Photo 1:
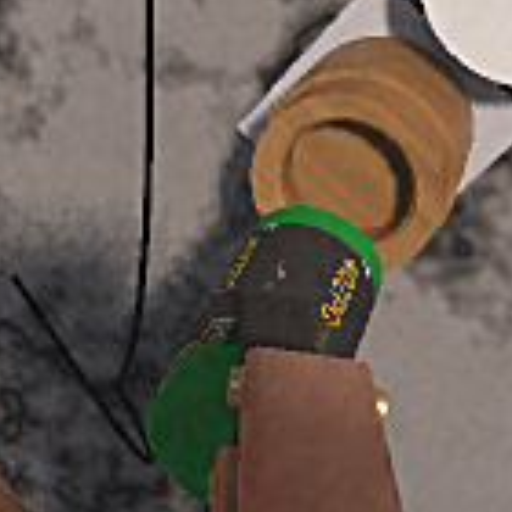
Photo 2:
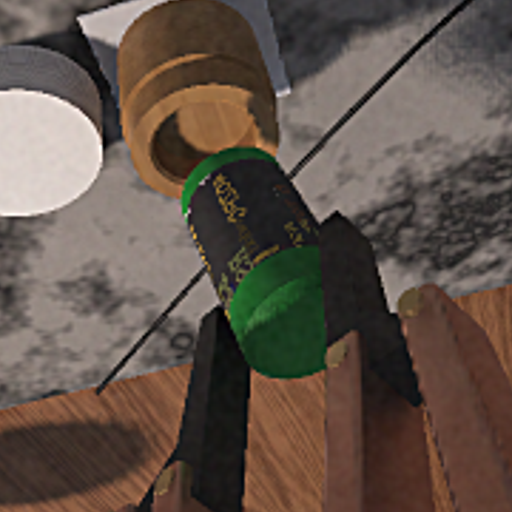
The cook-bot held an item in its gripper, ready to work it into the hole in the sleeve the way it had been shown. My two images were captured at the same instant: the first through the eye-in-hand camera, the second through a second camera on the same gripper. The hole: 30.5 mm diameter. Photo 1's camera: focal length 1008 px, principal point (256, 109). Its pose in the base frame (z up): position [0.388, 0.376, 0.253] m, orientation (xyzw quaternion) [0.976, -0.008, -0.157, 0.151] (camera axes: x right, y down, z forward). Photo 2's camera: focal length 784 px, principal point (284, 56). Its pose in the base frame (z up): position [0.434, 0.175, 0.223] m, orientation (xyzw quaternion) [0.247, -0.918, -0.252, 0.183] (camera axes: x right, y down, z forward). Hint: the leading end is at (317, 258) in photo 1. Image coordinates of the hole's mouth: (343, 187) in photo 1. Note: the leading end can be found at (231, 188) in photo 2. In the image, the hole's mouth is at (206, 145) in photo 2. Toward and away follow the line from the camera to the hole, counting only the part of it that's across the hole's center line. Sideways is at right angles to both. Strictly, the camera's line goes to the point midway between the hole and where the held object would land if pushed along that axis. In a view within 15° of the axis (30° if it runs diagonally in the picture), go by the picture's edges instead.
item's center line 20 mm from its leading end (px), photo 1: (286, 321)
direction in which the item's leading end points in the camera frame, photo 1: [0.34, -0.47, 0.81]
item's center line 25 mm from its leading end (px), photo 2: (263, 246)
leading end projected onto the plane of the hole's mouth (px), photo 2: (218, 131)
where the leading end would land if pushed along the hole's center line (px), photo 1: (343, 212)
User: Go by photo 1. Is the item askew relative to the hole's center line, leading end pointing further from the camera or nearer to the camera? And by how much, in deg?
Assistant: 11.3 degrees nearer
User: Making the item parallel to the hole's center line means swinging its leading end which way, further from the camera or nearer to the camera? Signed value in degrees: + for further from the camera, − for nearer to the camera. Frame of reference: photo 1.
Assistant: 11.3
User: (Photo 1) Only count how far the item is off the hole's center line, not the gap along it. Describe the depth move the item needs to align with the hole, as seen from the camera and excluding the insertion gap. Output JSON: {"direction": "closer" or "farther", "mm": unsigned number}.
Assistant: {"direction": "closer", "mm": 5}
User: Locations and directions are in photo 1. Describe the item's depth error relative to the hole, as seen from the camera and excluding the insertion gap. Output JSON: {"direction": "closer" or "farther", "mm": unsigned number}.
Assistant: {"direction": "farther", "mm": 5}
